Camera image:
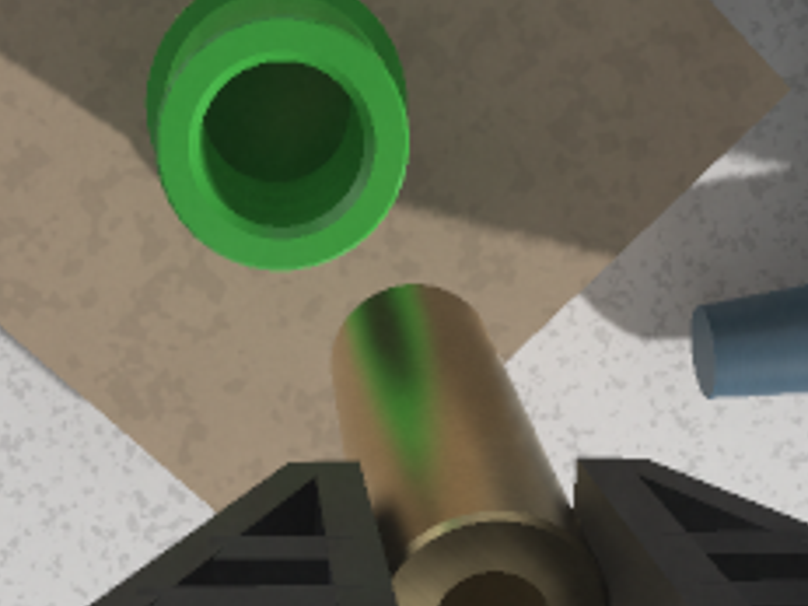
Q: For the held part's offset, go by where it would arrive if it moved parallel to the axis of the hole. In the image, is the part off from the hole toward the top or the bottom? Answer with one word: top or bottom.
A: bottom
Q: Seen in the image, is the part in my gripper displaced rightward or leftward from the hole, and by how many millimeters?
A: Rightward, 11 mm
